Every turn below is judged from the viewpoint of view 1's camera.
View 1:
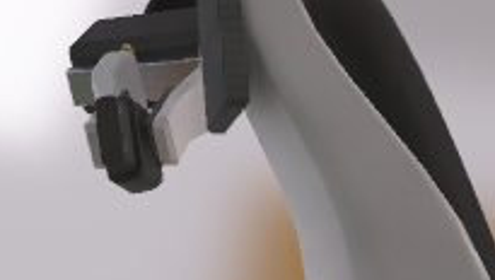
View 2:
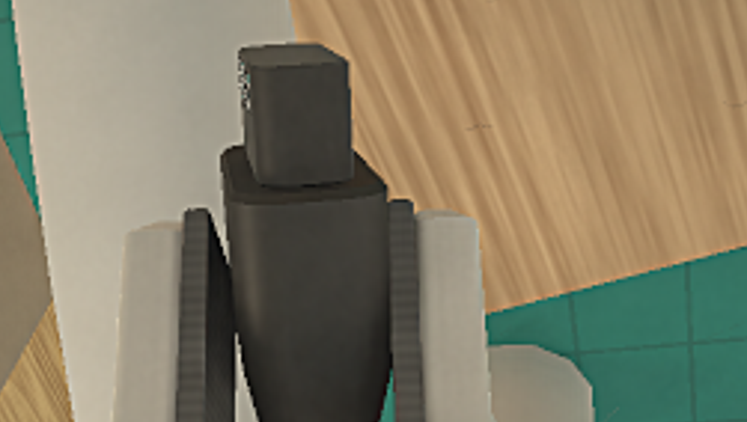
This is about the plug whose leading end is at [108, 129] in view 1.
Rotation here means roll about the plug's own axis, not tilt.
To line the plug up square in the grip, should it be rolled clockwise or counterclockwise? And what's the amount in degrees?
9.8 deg clockwise
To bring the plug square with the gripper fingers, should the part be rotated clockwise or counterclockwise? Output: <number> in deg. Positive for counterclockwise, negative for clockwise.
-9.8
